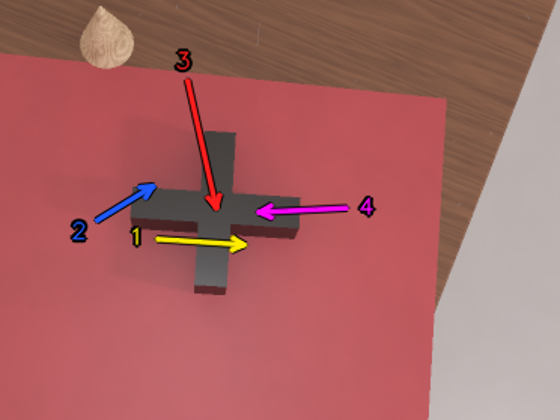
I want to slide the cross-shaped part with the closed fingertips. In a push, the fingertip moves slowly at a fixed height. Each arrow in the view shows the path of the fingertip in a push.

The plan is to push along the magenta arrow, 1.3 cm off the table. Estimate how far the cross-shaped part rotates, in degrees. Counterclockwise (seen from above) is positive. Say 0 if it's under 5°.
0
